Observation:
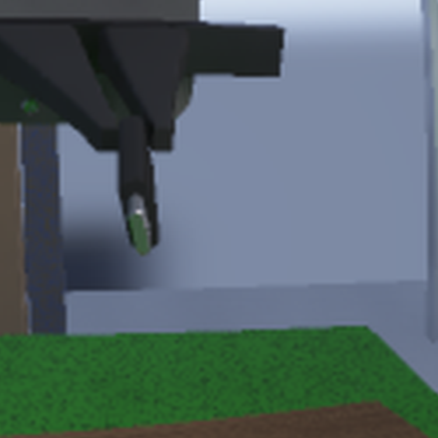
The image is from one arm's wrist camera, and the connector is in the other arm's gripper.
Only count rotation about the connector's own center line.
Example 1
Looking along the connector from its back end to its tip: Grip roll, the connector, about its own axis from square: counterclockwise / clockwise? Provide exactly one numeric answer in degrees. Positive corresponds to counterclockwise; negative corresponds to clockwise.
-16
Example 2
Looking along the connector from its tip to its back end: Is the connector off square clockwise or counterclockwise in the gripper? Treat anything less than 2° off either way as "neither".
Counterclockwise
